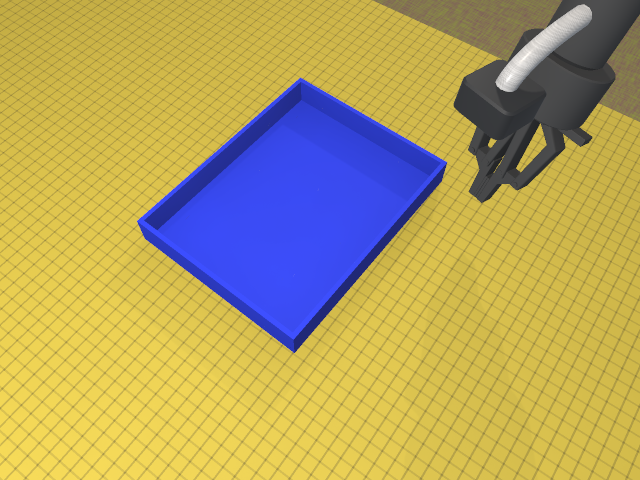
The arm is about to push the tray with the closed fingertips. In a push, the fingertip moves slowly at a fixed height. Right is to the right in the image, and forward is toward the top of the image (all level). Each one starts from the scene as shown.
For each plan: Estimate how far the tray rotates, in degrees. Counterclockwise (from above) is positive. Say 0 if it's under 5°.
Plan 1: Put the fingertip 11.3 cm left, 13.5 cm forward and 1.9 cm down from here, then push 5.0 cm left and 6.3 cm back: 13
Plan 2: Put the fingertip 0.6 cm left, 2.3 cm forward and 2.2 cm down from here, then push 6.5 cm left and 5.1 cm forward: 22
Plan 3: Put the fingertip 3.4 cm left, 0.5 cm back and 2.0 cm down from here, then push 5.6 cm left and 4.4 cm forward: 19
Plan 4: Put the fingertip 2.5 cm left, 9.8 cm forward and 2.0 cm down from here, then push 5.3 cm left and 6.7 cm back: -9
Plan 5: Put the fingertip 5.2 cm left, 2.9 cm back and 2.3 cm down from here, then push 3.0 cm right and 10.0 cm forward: 9
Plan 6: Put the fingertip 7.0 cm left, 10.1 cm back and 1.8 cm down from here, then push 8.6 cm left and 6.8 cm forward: -16
